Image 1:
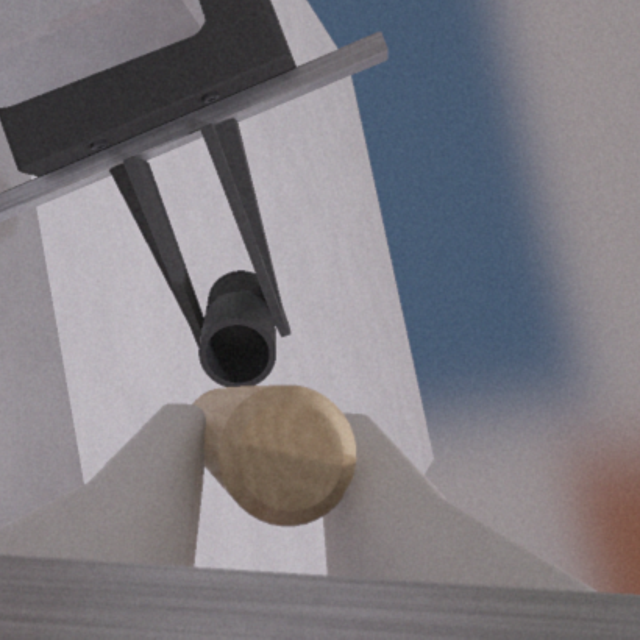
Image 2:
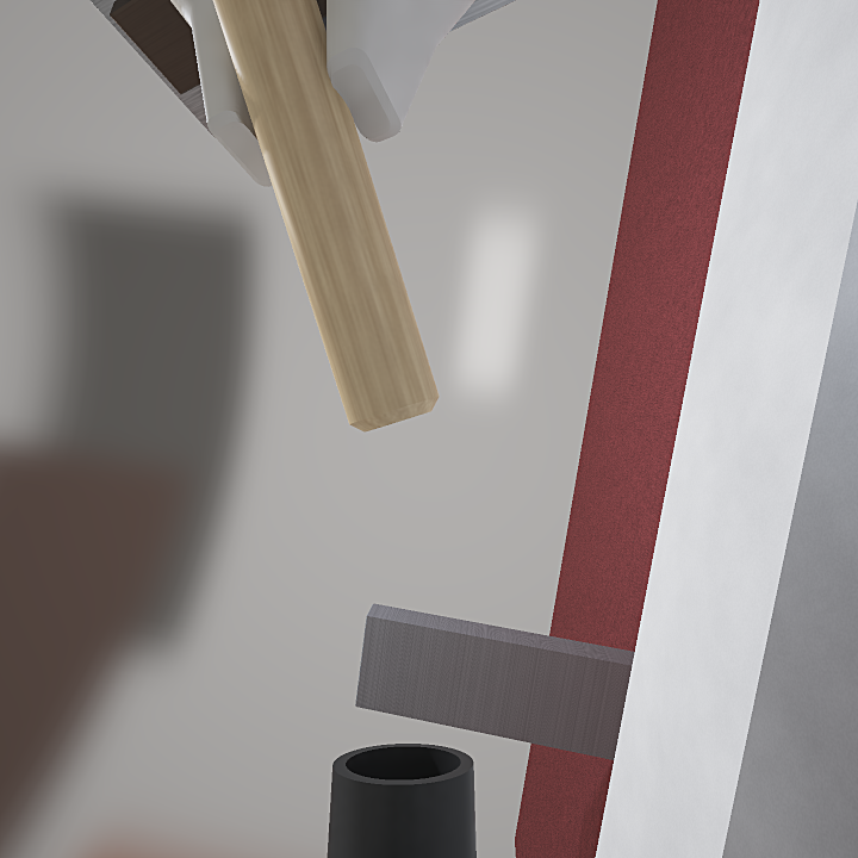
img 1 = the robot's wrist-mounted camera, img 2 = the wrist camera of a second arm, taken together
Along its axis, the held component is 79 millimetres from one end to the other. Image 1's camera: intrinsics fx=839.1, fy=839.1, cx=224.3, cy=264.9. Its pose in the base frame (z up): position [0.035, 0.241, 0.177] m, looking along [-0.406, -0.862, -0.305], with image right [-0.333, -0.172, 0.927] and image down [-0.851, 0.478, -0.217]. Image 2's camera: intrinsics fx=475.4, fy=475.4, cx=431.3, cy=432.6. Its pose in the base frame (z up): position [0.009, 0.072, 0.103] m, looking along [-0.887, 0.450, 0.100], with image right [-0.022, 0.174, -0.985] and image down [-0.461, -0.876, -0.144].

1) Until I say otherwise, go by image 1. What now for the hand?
Swing the held component's back end 6 degrees to the left and 28 degrees further from the camera, pivoting on its tip. Shift the held component 2.0 mm to the right and 7.6 mm further from the camera. Then push it straight in.
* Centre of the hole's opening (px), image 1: [237, 354]
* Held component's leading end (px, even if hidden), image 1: [222, 427]
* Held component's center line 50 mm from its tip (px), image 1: [256, 441]
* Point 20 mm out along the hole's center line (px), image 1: [234, 389]
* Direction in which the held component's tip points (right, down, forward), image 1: [-0.10, 0.15, 0.98]
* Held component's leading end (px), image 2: [398, 421]
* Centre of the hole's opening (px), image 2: [403, 761]
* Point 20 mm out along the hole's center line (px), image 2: [405, 617]
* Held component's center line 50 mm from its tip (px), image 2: [307, 134]
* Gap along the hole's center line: 51.3 mm
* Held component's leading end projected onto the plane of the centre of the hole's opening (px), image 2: [389, 778]
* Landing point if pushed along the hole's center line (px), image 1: [232, 327]
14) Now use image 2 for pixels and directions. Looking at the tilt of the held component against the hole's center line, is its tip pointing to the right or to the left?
Right
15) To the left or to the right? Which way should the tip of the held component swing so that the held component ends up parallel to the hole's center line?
Left
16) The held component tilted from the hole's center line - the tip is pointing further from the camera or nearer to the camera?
Further
